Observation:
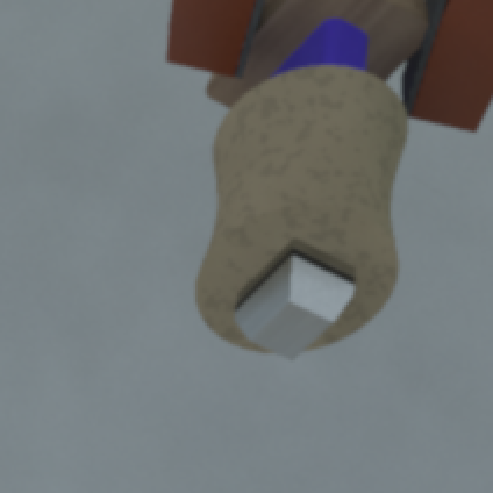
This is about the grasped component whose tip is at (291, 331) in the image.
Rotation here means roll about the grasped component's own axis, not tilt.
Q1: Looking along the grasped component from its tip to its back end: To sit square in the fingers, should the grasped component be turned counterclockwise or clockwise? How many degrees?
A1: 19.2° counterclockwise
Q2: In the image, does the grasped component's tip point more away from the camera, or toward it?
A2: toward
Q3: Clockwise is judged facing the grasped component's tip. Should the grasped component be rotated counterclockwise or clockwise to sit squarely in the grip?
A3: counterclockwise
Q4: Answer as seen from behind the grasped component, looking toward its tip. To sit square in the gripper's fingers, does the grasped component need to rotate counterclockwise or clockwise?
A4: clockwise
